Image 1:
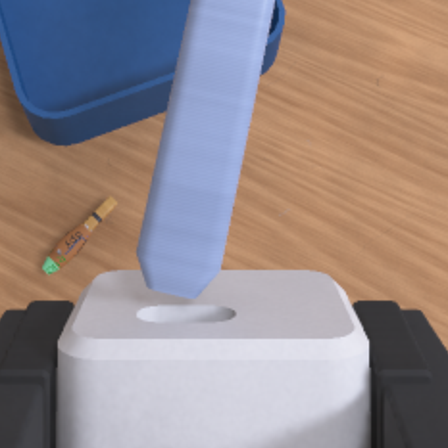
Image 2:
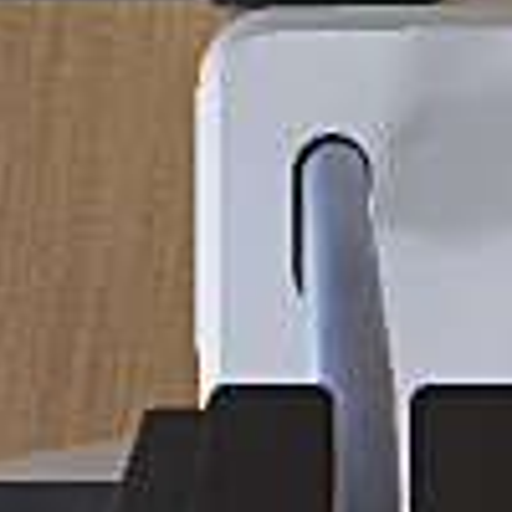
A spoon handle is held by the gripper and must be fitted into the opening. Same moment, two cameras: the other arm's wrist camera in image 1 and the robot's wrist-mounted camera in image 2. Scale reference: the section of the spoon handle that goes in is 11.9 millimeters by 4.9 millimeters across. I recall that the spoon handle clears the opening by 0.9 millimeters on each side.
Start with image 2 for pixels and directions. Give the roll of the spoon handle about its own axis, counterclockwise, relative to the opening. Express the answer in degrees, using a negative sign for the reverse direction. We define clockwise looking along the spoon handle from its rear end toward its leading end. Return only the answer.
-1
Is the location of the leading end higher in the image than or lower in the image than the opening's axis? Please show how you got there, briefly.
Leading end at (333, 201), opening at (332, 222)
Gap along the axis ≈ 2.9 mm
Pushed straight in, it lands at (333, 195)
Its miss has a component of 26.9 px toward the top of the picture
Scale that way ≈ 13.19 px/mm
Offset = 26.9 / 13.19 = 2.0 mm
Final answer: Higher
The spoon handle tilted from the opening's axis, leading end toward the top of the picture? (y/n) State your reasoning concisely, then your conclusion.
Leading end at (333, 201)
30 mm back along its center line: (348, 367)
If it were straight, that would be at (334, 268)
The difference has a component of 101.6 px toward the bottom of the picture
At about 16.2 px/mm, that's 101.6 / 16.2 = 6.3 mm
Its rear end leans asin(6.3 / 30) = 12° that way, so its leading end points toward the top of the picture
Final answer: Yes
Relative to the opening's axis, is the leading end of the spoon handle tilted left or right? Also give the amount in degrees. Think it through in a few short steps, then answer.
Leading end at (333, 201)
30 mm back along its center line: (348, 367)
If it were straight, that would be at (334, 268)
The difference has a component of 14.4 px right
At about 14.95 px/mm, that's 14.4 / 14.95 = 1.0 mm
Its rear end leans asin(1.0 / 30) = 2° that way, so its leading end points left
Final answer: 2 deg left
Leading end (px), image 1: (171, 291)
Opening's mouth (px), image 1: (186, 313)
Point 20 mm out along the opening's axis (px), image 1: (186, 163)
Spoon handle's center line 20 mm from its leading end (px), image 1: (202, 145)
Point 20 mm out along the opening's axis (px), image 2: (332, 266)
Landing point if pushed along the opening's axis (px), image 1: (171, 313)
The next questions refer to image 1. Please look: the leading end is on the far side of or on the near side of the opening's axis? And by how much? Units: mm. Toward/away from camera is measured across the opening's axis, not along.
0.2 mm to the far side
